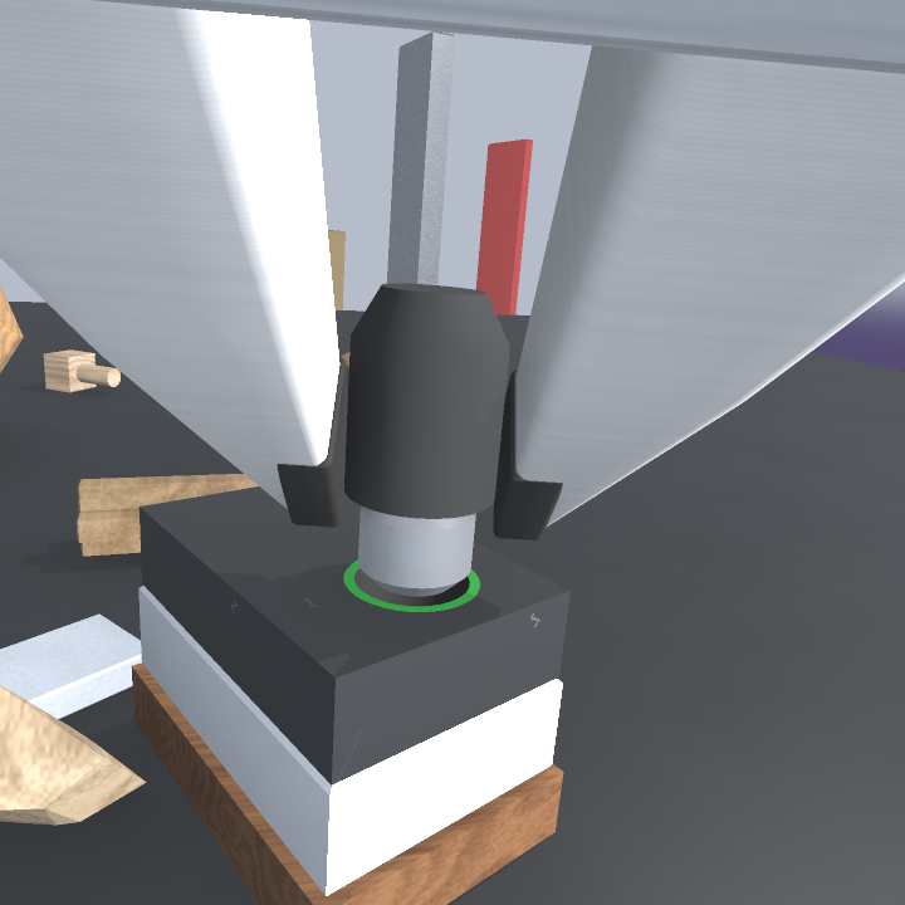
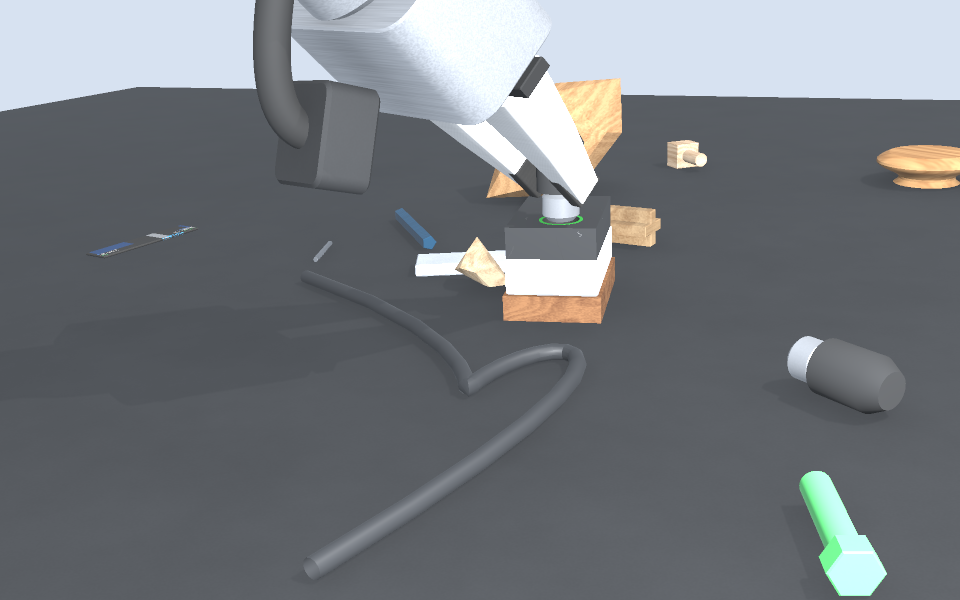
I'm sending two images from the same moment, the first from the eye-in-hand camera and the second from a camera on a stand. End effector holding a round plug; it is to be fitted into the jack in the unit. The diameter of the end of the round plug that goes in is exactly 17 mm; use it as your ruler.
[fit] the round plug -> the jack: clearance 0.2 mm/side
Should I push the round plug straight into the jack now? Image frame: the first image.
Yes. It's lined up and straight, so slide it straight in.
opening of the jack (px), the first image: (412, 579)
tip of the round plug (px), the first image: (413, 578)
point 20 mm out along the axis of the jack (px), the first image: (420, 452)
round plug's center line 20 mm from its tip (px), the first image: (422, 451)
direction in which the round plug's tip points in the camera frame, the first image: [-0.08, 0.96, 0.28]
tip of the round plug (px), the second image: (561, 219)
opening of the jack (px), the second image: (560, 219)
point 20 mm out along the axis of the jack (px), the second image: (559, 177)
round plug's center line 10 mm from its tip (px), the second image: (560, 198)
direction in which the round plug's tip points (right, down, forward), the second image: [0.05, 0.95, 0.31]
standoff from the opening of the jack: 0.2 mm
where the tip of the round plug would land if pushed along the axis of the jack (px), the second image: (561, 219)
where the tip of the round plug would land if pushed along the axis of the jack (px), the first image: (413, 579)
